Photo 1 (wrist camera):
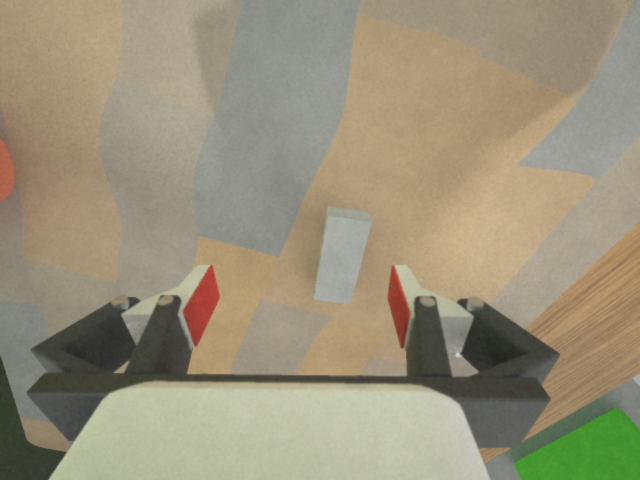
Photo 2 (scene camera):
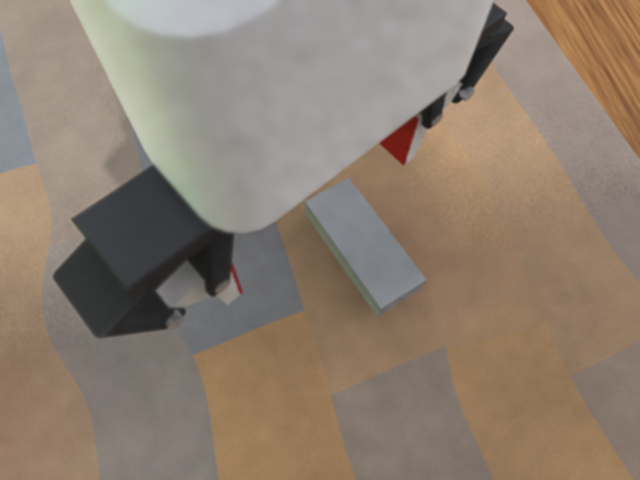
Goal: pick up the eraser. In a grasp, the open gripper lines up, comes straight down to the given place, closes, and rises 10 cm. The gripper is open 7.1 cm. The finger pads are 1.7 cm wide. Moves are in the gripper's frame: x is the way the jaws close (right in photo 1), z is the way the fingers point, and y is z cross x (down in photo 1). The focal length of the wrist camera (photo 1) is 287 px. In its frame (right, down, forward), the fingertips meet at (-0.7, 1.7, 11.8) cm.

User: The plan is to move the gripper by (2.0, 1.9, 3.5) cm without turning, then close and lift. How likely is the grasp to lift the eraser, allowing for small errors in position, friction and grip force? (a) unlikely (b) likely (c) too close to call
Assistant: b

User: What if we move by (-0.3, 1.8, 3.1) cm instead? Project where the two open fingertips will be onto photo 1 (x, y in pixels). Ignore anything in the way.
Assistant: (236, 271) and (369, 272)

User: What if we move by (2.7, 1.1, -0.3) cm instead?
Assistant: (282, 308) and (452, 308)
